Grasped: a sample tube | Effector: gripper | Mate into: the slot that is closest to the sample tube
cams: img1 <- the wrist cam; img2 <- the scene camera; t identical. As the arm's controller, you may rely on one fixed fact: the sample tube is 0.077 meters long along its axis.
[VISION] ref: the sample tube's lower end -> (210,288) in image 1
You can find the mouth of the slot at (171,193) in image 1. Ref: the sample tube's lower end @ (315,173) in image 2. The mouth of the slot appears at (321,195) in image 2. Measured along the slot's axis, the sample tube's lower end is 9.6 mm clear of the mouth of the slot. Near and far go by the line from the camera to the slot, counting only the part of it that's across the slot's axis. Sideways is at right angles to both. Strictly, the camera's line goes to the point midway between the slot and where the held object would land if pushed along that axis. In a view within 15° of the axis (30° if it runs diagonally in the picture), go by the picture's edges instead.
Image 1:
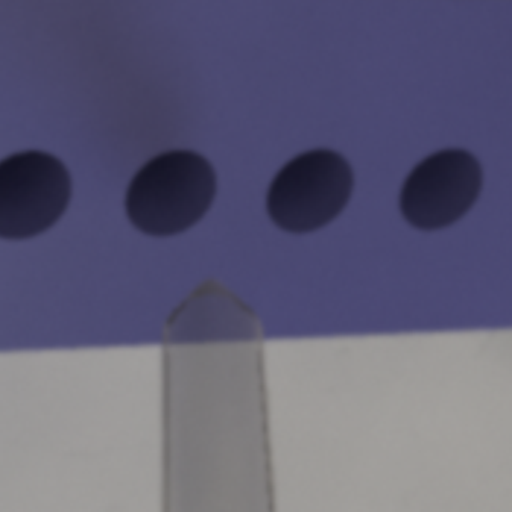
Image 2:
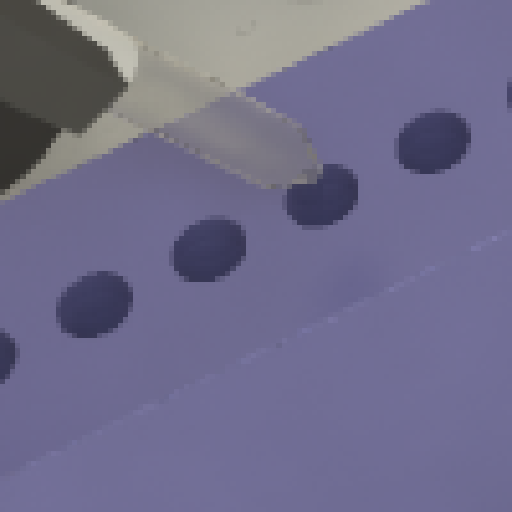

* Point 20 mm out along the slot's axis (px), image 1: (265,316)
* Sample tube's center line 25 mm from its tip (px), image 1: (217,470)
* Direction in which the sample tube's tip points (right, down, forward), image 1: [0.06, -0.51, 0.86]
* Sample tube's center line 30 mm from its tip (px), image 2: (155,91)
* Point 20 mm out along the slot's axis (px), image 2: (273,101)
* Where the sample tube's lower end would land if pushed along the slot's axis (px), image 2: (338,217)
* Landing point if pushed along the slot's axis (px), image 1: (168,231)
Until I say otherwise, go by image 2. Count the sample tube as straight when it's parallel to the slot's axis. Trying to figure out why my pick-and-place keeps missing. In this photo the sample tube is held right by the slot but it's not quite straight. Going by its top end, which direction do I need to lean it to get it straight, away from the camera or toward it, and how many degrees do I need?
Away from the camera, 3°
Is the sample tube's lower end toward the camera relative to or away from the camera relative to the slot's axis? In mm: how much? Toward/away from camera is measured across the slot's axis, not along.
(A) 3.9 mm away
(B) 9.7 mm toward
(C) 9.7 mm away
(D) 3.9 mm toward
D
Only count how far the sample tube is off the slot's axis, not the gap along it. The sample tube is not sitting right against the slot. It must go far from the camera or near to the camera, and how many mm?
Far from the camera, by 3.9 mm.
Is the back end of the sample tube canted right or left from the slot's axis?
Left
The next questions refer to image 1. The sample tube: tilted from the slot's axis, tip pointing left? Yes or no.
No
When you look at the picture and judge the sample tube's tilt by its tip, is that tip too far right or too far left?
The tip is too far right.
